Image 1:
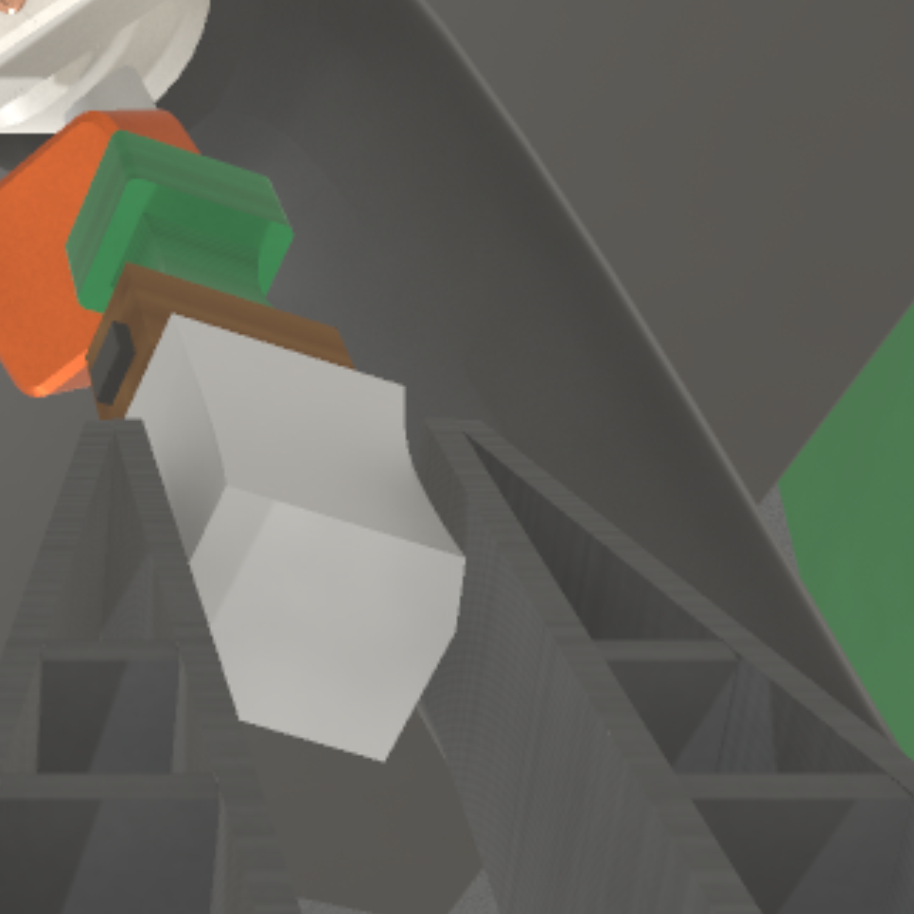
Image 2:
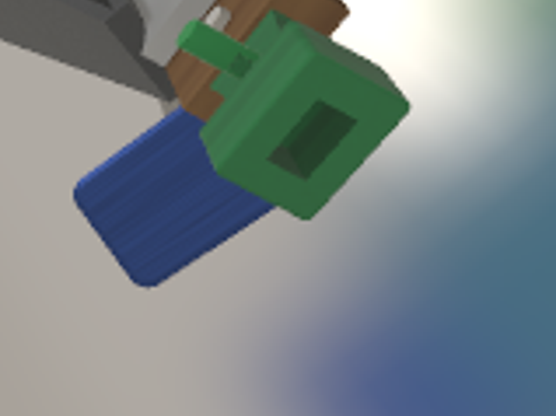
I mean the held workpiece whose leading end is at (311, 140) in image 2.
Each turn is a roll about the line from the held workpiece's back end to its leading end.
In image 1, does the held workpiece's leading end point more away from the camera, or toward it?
away
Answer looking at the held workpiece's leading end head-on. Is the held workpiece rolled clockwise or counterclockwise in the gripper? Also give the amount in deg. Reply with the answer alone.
19 degrees counterclockwise
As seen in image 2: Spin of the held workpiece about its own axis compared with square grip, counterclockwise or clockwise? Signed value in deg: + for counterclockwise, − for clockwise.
19
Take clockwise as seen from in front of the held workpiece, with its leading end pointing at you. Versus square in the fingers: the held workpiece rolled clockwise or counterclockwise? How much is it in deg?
19 degrees counterclockwise
